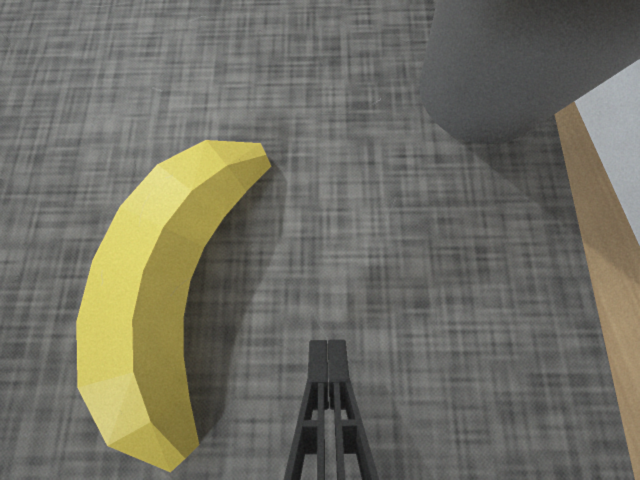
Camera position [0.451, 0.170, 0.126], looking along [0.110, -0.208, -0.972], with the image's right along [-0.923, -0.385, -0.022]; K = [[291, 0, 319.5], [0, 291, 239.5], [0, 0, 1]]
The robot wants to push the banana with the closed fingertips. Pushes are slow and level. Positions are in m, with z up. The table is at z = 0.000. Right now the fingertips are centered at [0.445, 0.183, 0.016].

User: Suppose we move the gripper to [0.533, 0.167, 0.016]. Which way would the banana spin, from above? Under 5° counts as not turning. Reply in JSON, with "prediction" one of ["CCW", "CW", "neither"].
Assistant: {"prediction": "CCW"}
